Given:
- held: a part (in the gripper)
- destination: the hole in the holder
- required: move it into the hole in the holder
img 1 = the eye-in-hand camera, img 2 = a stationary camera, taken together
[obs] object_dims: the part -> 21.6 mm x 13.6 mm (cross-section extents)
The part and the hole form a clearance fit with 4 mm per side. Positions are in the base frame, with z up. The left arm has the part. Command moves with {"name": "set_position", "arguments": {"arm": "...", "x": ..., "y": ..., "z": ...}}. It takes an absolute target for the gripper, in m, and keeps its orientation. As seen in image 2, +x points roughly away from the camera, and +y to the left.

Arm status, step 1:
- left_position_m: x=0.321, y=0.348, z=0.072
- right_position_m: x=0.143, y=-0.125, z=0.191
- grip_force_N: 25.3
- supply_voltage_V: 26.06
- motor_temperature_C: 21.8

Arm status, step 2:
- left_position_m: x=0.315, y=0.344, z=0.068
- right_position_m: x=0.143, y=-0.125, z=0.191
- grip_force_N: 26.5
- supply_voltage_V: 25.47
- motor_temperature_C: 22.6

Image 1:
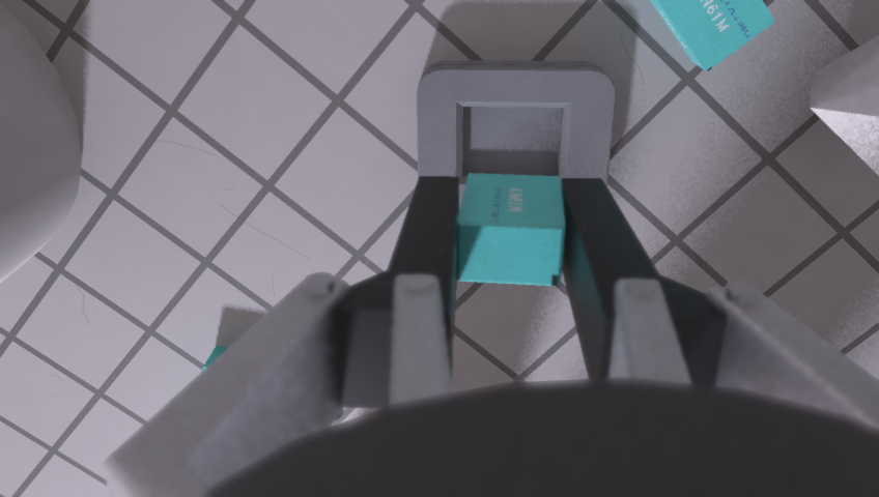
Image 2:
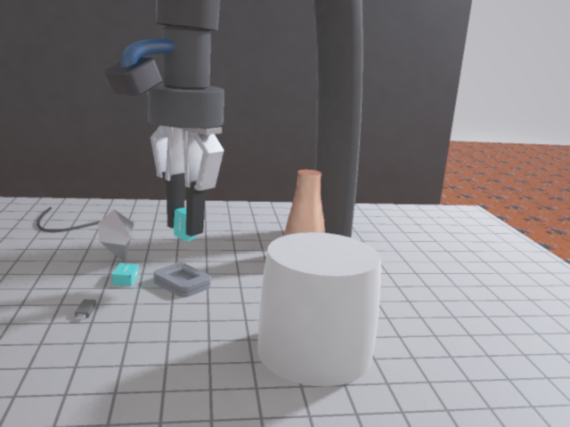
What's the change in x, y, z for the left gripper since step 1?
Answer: x=-0.006, y=-0.004, z=-0.004
